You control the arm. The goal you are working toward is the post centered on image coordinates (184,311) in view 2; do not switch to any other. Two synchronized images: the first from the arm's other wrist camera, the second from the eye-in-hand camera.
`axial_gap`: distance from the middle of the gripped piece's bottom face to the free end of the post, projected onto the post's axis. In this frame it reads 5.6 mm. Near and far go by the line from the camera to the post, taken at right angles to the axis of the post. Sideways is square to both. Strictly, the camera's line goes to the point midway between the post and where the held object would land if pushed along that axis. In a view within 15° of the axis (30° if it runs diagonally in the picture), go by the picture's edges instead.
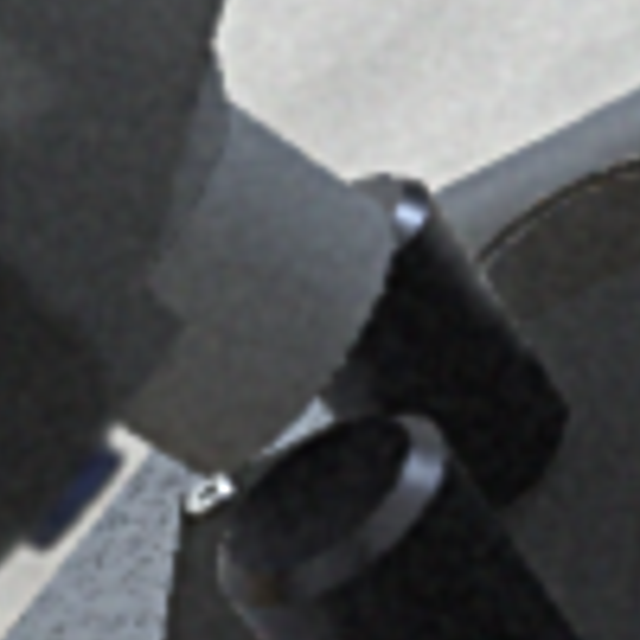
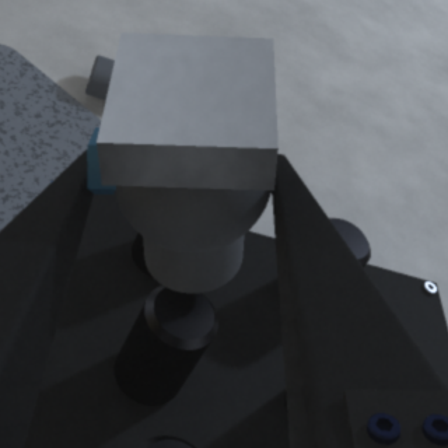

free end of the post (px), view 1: (318,491)
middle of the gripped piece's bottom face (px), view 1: (291,339)
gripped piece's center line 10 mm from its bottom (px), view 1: (204,281)
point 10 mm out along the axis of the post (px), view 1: (256,407)
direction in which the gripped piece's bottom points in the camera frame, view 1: [0.71, 0.57, 0.41]
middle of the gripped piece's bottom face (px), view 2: (194,253)
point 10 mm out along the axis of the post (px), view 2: (196,291)
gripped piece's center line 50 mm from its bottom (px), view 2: (193,128)
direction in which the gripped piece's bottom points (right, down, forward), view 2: [-0.05, 0.73, 0.68]
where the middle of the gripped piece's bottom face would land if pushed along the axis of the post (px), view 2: (187,265)
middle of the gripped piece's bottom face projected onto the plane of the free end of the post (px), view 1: (323,383)
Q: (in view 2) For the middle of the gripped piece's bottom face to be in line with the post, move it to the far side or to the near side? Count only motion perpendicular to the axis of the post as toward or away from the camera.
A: near side
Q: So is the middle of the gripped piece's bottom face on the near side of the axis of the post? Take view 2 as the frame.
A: no
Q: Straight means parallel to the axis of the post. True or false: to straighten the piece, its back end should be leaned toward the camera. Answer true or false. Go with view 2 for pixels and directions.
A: false
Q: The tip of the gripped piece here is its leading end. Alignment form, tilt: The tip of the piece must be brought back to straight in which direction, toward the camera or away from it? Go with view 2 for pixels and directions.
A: The tip must be brought back 9° toward the camera.
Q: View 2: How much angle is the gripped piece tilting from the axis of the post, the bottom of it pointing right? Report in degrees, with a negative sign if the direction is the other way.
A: +18
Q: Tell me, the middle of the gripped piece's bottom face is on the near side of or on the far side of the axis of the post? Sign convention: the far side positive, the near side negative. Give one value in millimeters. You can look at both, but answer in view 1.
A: +16.2
